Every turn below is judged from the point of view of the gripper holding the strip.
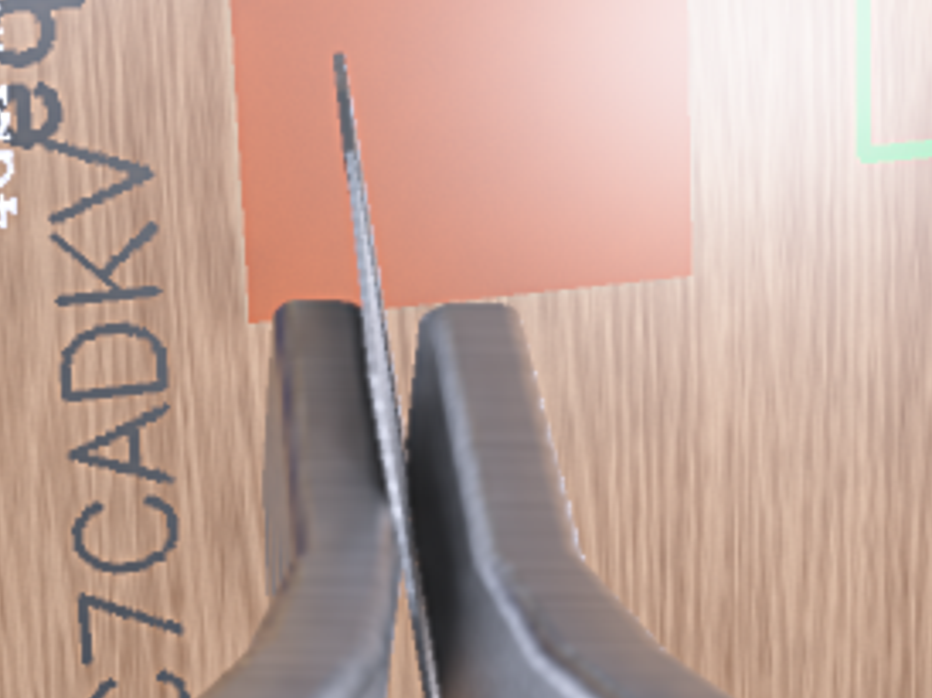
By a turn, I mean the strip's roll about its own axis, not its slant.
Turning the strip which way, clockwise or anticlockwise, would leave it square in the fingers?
Clockwise
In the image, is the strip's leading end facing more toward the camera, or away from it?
Away
